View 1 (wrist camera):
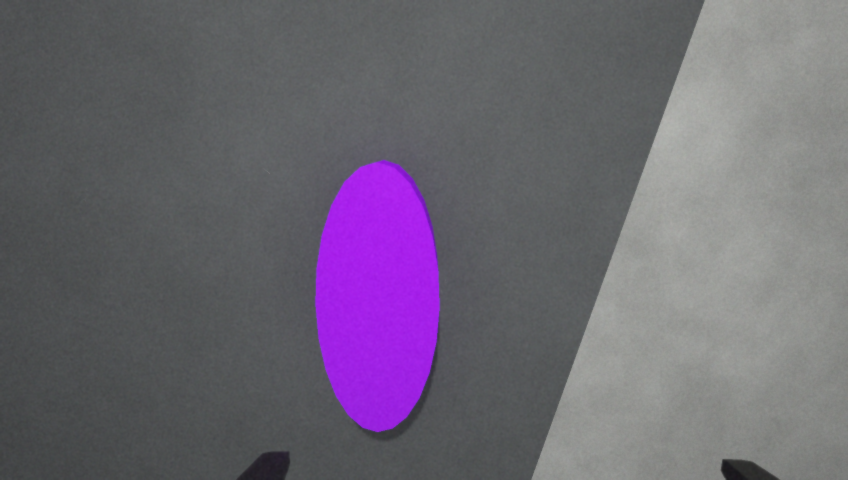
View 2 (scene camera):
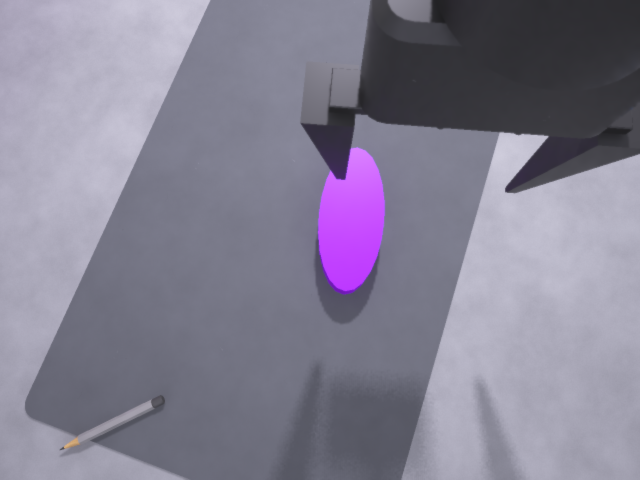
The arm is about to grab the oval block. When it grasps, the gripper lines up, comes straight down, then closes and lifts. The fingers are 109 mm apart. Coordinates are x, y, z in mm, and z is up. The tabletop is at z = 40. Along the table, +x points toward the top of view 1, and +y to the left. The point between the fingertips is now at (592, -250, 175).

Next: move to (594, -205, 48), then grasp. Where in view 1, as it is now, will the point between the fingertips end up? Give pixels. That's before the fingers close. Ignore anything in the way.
(381, 291)

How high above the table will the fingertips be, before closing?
8 mm

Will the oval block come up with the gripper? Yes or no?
Yes

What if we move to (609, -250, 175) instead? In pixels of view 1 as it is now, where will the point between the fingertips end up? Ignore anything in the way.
(506, 397)
